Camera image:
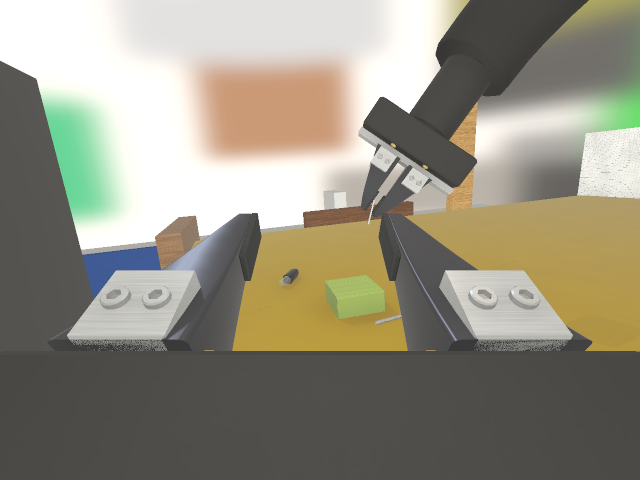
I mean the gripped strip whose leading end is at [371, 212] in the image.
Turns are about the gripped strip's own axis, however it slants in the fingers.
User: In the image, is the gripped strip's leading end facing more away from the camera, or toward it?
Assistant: toward
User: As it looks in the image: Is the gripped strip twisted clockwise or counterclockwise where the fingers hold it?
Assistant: counterclockwise
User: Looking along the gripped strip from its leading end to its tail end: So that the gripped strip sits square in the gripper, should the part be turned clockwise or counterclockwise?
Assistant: clockwise
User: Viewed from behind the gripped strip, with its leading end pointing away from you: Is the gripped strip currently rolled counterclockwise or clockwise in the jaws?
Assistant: clockwise
